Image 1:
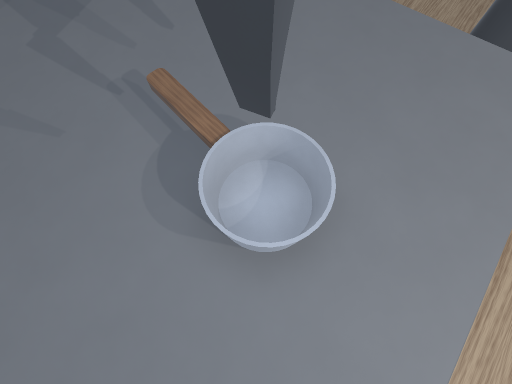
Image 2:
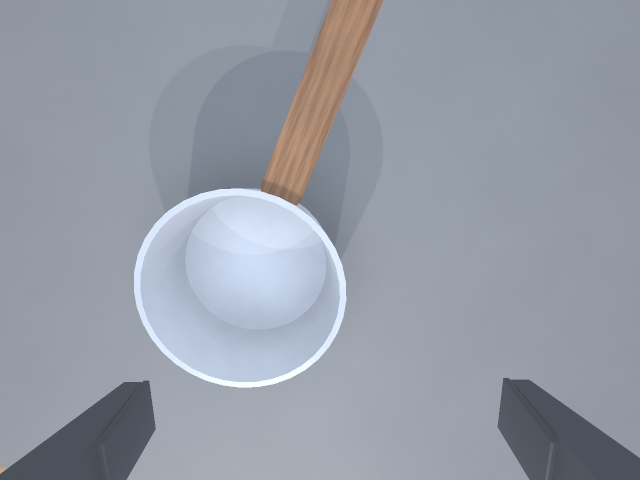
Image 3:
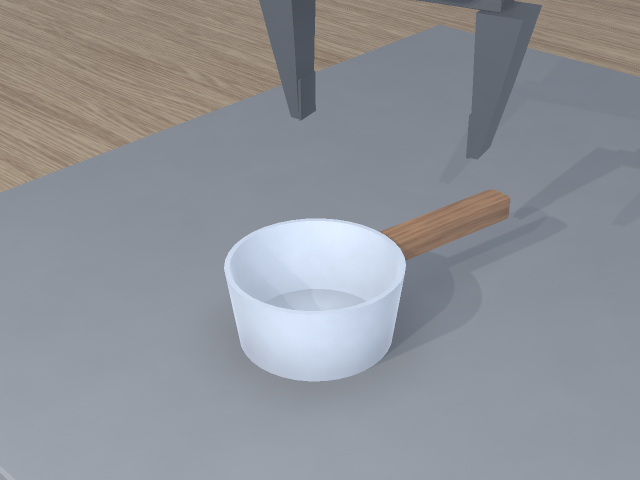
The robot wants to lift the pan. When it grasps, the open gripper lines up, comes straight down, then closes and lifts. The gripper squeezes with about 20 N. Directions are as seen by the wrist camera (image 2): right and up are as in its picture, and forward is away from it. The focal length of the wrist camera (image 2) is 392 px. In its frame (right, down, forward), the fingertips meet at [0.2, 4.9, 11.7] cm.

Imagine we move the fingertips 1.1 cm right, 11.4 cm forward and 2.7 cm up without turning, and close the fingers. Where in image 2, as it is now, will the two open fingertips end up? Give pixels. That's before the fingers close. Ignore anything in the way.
[254, 277] and [429, 276]

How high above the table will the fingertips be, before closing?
3.5 cm

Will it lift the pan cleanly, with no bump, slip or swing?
Yes
